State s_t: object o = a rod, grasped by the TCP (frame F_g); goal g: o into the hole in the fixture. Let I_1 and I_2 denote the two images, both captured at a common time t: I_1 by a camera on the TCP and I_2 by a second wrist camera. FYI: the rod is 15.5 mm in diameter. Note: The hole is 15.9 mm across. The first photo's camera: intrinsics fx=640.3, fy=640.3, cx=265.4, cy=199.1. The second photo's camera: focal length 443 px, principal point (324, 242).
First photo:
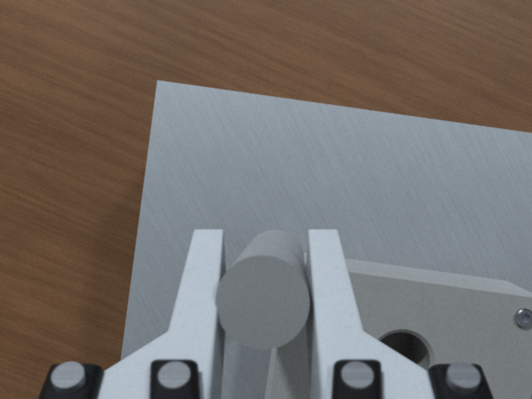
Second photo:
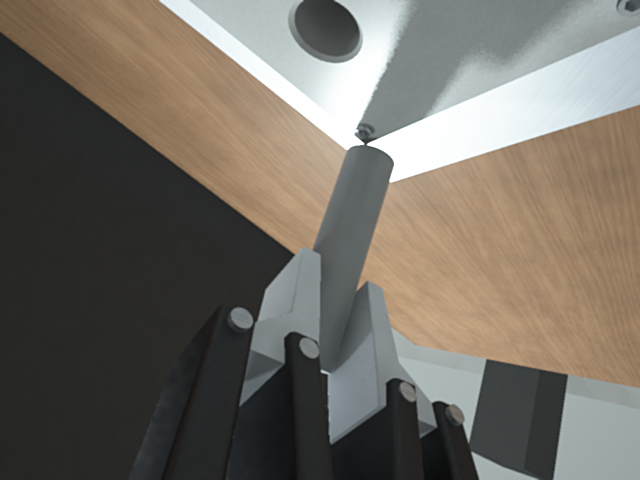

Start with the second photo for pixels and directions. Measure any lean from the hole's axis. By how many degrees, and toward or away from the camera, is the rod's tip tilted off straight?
2 degrees, toward the camera.
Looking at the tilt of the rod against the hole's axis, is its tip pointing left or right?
Left
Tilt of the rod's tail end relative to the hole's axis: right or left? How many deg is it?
Right, 2°
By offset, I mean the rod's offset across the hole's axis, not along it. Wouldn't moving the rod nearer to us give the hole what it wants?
Yes
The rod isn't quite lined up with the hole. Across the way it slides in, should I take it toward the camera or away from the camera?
toward
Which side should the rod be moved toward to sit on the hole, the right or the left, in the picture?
left
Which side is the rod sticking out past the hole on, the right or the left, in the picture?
right
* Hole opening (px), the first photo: (401, 362)
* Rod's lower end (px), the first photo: (274, 259)
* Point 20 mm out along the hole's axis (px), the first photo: (419, 387)
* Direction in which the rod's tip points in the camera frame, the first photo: [0.05, -0.02, 1.00]
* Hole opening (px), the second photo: (325, 31)
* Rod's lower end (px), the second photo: (370, 159)
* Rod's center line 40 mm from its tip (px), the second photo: (331, 279)
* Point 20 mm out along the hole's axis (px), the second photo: (293, 98)
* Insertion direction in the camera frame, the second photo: [0.33, -0.87, 0.35]
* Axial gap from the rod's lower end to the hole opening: 2.1 mm
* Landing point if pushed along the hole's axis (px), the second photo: (372, 153)
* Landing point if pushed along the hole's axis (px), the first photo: (274, 257)
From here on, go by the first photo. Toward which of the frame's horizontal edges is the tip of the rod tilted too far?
Toward the bottom edge
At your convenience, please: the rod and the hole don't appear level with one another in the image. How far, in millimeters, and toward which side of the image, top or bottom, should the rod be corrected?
Toward the bottom, 28.3 mm
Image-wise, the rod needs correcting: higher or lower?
Lower
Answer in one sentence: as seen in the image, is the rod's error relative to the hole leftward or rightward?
Its error is leftward.
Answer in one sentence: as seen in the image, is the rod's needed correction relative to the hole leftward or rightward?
Its needed correction is rightward.
